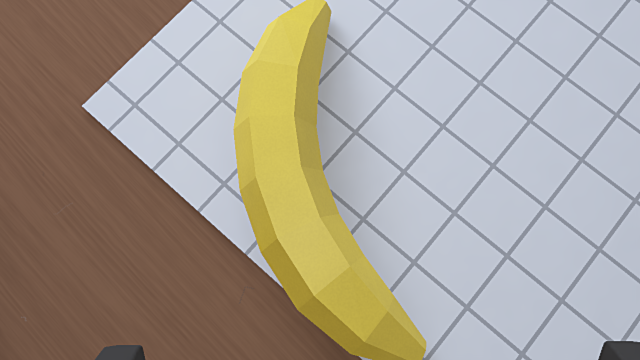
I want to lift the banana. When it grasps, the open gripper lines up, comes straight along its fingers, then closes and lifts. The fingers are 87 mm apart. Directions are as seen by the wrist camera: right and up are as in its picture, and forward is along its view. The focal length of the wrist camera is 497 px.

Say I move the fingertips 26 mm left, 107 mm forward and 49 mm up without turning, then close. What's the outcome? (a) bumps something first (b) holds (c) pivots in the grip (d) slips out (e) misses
b

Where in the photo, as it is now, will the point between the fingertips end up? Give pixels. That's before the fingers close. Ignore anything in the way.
[281, 142]

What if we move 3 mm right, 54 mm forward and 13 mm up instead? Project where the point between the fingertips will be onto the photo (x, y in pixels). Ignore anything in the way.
[362, 248]

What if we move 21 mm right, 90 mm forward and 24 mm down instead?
[402, 334]
